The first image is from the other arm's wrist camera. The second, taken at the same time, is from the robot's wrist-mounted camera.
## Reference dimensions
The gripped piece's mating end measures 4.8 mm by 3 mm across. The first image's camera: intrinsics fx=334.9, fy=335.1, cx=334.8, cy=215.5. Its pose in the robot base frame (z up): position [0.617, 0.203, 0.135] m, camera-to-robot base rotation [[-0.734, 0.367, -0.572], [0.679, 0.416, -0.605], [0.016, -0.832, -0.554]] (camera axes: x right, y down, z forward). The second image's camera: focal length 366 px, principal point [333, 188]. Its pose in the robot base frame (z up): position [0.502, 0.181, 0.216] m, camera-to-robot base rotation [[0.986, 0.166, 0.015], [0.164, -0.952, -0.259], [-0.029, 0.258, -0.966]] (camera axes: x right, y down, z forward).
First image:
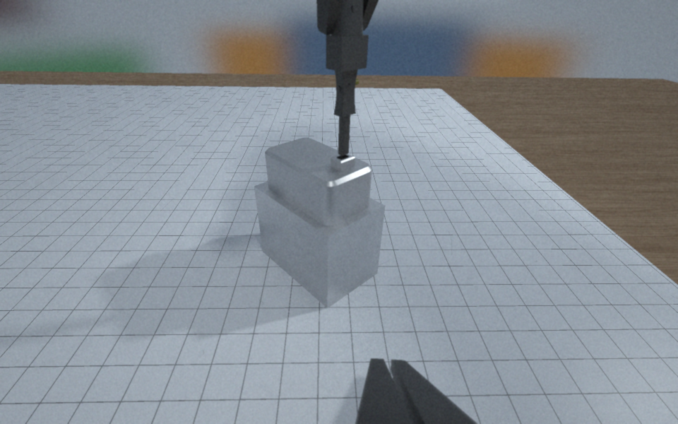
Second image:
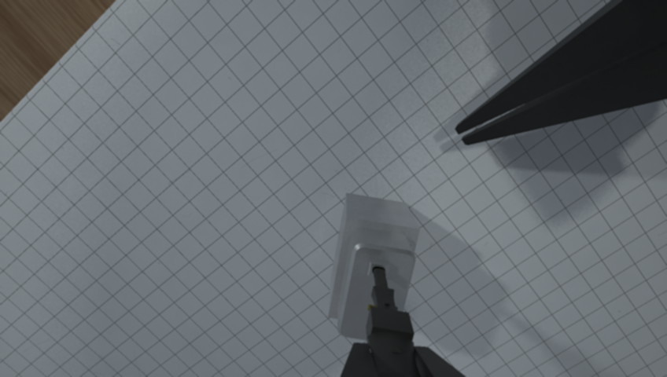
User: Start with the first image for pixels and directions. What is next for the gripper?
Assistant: It's lined up and straight, so slide it straight in.
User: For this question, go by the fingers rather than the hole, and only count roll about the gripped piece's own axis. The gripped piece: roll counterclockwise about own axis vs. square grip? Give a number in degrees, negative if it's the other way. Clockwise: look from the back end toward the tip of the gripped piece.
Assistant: -6
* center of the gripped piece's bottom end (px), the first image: [343, 153]
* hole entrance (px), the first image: [342, 156]
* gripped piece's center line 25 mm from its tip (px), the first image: [345, 88]
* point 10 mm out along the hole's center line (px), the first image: [343, 133]
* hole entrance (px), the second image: [378, 270]
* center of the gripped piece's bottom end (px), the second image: [379, 272]
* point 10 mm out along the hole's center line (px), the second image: [381, 283]
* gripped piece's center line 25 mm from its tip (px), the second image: [385, 307]
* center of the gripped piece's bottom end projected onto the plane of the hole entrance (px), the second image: [378, 270]
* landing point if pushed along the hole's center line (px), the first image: [343, 157]
